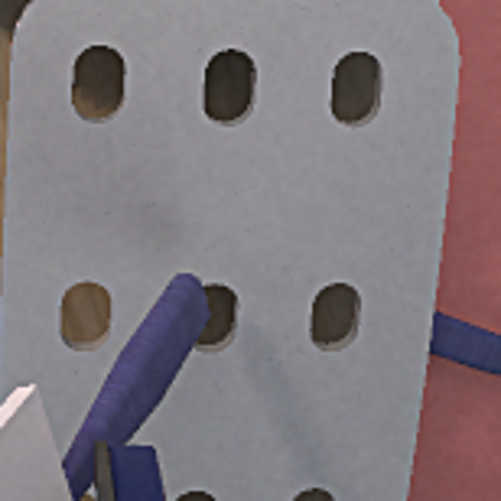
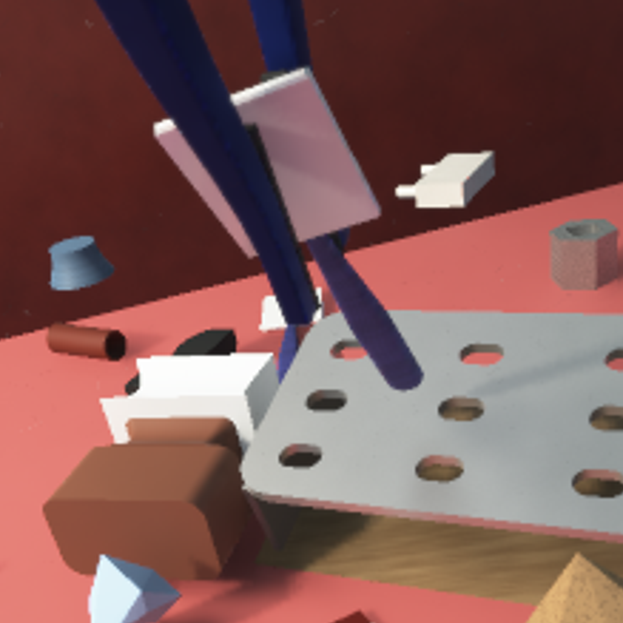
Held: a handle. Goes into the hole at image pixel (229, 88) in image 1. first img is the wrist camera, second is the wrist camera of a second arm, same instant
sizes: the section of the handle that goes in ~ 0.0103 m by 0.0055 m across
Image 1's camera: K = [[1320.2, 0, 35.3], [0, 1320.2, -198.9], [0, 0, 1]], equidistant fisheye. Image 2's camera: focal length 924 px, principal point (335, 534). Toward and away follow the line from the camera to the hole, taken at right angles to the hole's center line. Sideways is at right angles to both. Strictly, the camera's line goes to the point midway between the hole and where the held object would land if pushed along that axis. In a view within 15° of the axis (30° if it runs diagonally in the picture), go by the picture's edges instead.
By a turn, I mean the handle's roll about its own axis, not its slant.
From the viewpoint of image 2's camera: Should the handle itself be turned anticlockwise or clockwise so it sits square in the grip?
clockwise
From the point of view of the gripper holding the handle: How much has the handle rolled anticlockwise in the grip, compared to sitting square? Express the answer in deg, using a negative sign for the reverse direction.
16
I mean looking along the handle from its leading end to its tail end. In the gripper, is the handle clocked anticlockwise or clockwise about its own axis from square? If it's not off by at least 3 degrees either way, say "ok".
clockwise
